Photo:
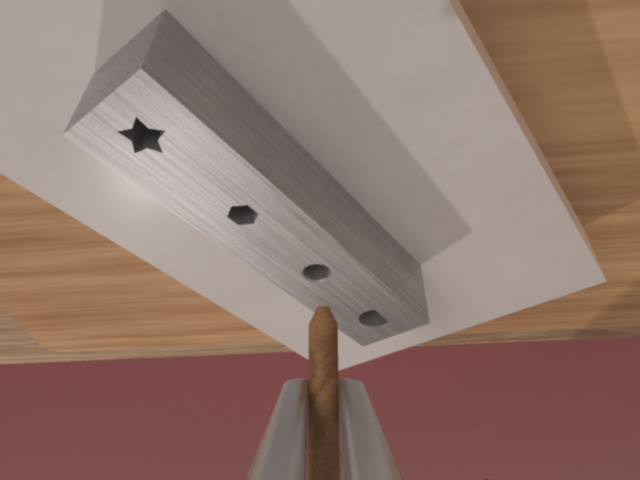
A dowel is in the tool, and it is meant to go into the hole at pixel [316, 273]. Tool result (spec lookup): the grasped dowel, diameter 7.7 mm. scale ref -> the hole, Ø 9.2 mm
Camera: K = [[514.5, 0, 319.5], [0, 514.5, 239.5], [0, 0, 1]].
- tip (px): (323, 307)
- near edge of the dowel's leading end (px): (323, 305)
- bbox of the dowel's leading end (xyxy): [317, 305, 329, 308]
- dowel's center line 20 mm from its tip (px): (323, 385)
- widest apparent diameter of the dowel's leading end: 12 px
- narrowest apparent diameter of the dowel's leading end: 3 px
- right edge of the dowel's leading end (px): (329, 307)
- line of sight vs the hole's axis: 54°
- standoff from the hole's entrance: 29.2 mm
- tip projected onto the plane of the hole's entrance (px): (322, 225)
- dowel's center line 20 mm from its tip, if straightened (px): (323, 378)

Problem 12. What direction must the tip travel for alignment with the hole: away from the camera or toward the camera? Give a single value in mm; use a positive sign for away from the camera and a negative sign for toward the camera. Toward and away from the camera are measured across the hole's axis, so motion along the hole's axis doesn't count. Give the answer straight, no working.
24.4

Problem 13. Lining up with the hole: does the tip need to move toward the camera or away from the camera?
away

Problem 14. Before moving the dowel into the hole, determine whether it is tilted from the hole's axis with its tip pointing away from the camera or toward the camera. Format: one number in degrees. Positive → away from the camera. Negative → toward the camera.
-18

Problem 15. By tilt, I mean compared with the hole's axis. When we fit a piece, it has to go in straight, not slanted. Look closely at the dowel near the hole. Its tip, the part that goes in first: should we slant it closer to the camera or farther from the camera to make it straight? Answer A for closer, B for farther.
B
